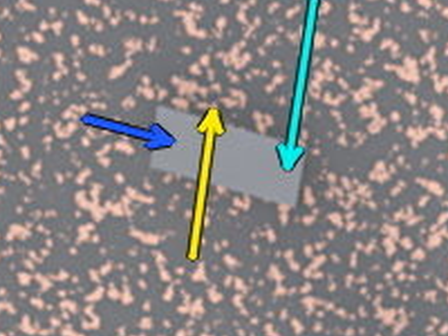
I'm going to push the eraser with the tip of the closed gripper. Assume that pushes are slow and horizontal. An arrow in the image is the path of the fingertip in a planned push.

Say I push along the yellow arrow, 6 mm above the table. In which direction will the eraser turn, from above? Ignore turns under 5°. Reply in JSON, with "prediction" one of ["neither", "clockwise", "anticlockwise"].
{"prediction": "clockwise"}
